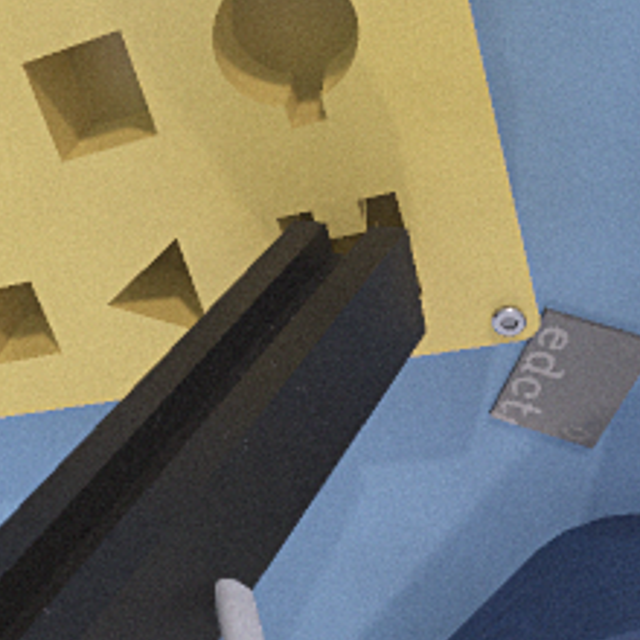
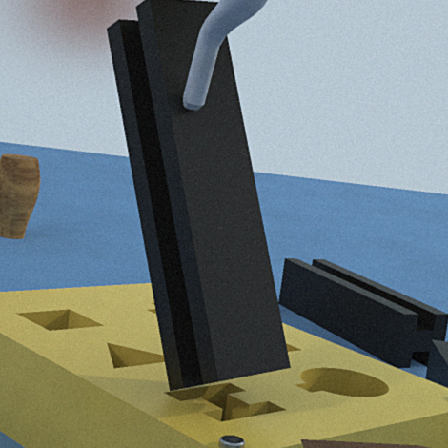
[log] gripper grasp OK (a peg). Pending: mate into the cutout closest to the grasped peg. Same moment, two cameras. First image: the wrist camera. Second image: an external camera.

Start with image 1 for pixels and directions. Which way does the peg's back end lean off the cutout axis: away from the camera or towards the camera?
Away

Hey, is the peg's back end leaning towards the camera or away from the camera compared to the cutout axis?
Away
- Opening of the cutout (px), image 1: (349,256)
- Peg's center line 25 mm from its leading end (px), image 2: (212,286)

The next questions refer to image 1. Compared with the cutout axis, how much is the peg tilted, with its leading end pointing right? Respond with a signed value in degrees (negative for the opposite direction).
23.2

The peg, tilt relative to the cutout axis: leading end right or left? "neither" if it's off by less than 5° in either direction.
Right
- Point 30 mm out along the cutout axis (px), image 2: (240,291)
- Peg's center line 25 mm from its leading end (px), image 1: (298,349)

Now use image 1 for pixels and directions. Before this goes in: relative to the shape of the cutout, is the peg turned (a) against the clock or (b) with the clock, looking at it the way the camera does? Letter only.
b
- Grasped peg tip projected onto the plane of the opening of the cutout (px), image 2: (226,403)
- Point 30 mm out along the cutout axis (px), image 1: (344,334)
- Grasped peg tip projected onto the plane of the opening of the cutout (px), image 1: (359,259)

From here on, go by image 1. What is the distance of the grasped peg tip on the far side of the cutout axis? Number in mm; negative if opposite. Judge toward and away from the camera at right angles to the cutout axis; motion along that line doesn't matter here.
0.5

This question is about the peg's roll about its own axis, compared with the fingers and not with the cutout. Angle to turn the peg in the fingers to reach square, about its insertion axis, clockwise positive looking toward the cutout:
+23.2°

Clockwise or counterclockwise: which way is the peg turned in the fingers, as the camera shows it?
counterclockwise
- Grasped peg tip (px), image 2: (229,379)
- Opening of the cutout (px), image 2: (225,401)
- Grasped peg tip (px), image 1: (359,274)

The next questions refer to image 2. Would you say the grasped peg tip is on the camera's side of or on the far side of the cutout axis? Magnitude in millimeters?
2.1 mm to the camera's side
